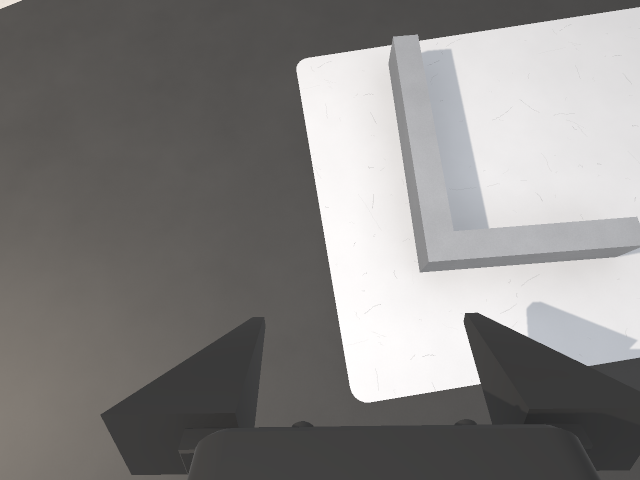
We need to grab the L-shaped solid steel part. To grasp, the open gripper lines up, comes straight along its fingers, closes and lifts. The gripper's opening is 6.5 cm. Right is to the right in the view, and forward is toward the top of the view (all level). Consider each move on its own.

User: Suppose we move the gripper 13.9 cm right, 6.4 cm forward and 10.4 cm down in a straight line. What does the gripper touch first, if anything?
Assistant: The L-shaped solid steel part

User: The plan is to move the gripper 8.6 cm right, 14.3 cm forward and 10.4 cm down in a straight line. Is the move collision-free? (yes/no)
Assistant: no

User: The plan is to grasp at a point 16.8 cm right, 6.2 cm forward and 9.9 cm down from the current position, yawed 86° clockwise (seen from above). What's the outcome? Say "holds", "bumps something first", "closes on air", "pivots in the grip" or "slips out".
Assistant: pivots in the grip

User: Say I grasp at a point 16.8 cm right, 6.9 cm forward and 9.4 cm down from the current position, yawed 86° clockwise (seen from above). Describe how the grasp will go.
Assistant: It slips out of the fingers as they lift.

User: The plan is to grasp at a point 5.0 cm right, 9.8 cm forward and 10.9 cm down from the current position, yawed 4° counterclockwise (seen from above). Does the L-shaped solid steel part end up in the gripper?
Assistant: Yes.
